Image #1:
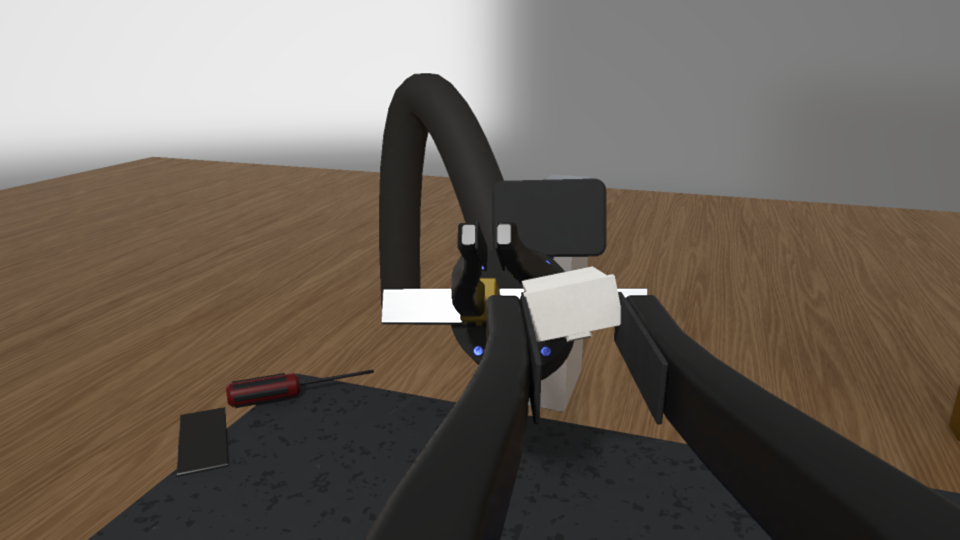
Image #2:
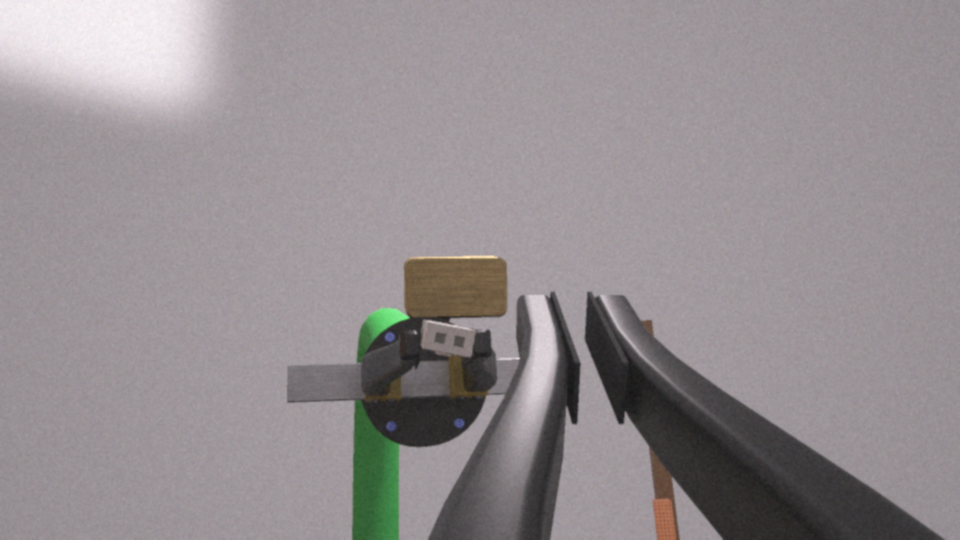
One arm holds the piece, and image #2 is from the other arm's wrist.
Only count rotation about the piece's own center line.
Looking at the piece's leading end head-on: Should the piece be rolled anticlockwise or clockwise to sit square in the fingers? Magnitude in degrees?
12.0° anticlockwise

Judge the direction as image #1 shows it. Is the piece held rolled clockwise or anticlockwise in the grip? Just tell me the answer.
anticlockwise

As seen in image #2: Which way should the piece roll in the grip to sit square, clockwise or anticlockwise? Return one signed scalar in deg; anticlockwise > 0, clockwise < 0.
12.0

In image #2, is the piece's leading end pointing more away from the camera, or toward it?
toward
